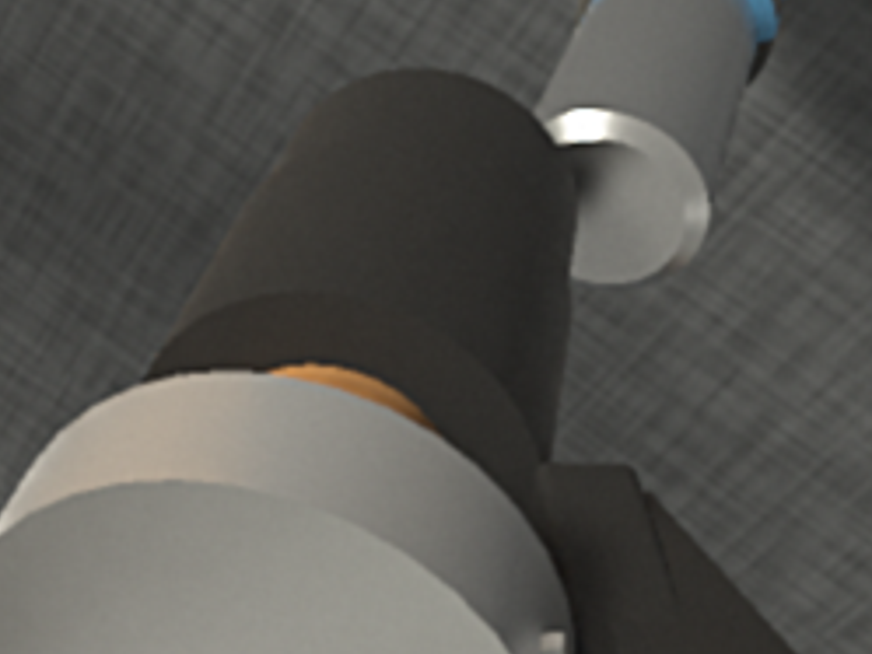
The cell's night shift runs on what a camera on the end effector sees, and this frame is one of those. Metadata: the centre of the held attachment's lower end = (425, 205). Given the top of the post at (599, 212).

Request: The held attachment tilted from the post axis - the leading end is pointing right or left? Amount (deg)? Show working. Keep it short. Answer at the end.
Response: Leading end at (425, 205)
50 mm back along its center line: (324, 489)
If it were straight, that would be at (250, 504)
The difference has a component of 61.8 px right
At about 13.28 px/mm, that's 61.8 / 13.28 = 4.7 mm
Its back end leans asin(4.7 / 50) = 5° that way, so its leading end points left
Answer: Left, 5°
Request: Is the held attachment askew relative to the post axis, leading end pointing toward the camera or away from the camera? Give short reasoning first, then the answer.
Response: If it were straight, the held attachment would be seen about 32° from end-on
It's seen about 27° from end-on
Its back end leans 32 - 27 = 5° toward the camera, so its leading end points away from the camera
Answer: Away
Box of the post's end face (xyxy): [517, 137, 684, 283]
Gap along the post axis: 7.6 mm
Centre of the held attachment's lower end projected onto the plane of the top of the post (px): (444, 172)
